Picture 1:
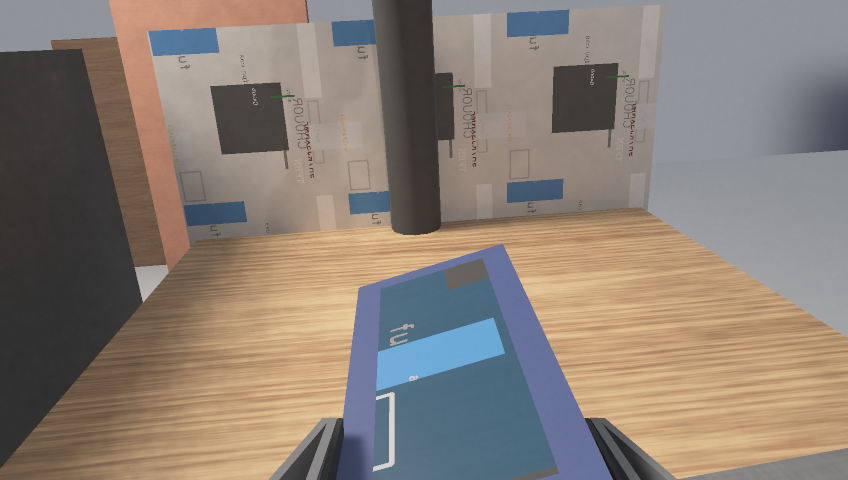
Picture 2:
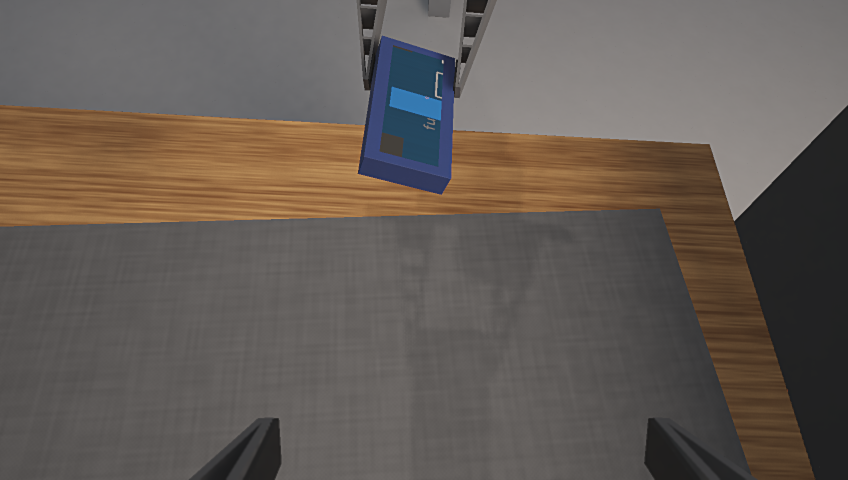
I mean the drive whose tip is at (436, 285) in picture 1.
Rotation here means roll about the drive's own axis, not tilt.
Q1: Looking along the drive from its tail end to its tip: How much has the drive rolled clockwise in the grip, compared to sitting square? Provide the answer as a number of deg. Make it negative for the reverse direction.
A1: -17
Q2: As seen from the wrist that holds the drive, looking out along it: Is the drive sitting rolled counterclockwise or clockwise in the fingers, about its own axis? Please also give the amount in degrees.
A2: Counterclockwise, 17°
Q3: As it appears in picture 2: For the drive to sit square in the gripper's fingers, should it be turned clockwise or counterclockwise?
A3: Counterclockwise
